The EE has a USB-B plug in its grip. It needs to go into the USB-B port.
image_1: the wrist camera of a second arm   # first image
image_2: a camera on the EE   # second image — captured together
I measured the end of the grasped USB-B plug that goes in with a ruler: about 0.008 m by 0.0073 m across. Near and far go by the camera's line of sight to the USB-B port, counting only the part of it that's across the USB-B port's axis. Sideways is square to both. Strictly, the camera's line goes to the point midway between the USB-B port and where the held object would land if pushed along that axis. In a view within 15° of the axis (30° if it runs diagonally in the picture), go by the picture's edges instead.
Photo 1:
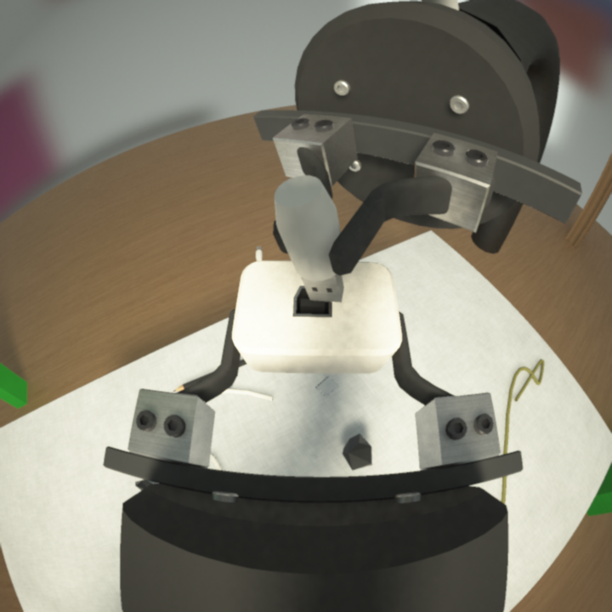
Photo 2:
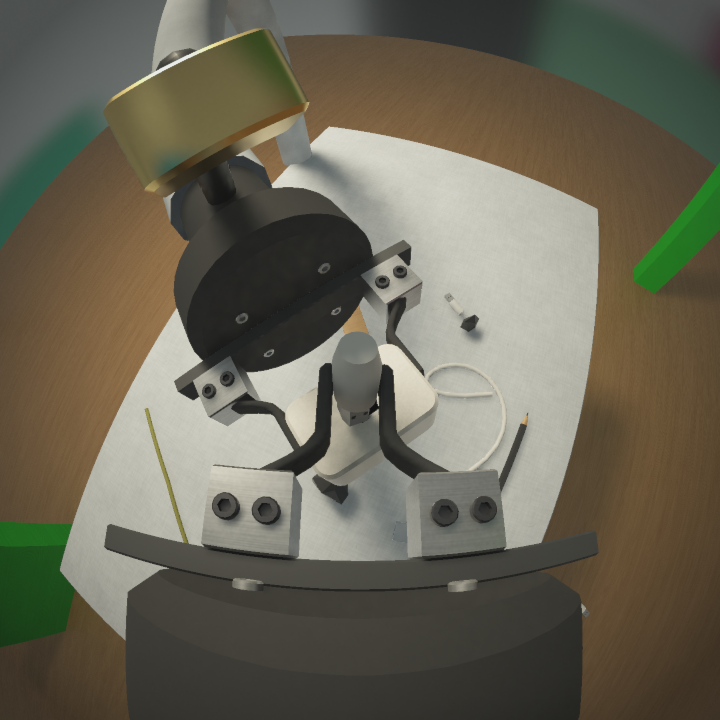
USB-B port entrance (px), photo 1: (312, 301)
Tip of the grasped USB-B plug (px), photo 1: (328, 289)
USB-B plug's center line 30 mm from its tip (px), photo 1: (300, 199)
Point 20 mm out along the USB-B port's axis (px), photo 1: (313, 251)
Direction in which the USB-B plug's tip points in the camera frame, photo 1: [0.22, 0.47, 0.85]
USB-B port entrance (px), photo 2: (363, 404)
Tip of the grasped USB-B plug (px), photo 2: (354, 413)
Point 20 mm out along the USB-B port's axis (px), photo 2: (353, 377)
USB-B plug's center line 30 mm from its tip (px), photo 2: (357, 352)
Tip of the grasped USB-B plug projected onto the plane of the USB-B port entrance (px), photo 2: (355, 416)
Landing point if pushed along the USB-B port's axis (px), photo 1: (327, 295)

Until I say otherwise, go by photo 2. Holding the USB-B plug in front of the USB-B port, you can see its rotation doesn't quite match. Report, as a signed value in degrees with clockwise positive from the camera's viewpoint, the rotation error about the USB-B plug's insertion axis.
+11 degrees

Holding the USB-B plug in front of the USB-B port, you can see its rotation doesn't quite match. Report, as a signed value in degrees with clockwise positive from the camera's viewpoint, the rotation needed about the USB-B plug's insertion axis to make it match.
-11 degrees

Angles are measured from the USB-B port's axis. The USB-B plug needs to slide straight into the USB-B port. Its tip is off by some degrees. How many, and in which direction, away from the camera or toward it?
3 degrees, toward the camera.

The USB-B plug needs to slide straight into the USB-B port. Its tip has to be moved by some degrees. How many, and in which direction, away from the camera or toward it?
3 degrees, away from the camera.

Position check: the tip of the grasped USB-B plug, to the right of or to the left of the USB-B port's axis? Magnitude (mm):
Left, 4 mm

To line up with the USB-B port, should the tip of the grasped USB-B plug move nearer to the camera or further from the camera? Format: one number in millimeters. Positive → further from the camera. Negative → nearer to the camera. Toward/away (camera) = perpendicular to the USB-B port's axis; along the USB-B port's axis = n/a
3

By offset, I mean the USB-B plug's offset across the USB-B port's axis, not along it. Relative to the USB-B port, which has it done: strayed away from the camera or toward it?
toward

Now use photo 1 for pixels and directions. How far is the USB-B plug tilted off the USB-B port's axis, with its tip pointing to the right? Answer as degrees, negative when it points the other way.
12

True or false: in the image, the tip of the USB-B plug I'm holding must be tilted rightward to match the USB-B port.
False
